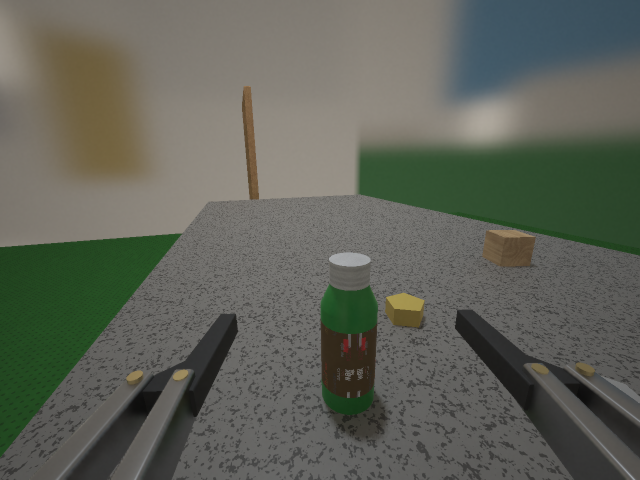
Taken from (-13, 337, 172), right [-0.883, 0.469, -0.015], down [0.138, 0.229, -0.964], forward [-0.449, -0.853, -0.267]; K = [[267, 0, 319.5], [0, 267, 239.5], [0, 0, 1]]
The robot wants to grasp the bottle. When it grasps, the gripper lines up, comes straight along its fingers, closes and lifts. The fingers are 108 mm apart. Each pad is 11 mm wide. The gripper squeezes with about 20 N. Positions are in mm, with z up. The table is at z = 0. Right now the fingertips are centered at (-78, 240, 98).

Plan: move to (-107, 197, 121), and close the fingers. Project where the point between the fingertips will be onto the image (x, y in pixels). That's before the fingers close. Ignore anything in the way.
(348, 246)

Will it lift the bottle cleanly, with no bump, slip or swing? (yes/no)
no

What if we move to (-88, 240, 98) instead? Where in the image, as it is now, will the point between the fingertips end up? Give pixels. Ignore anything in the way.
(362, 315)

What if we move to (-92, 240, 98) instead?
(369, 314)
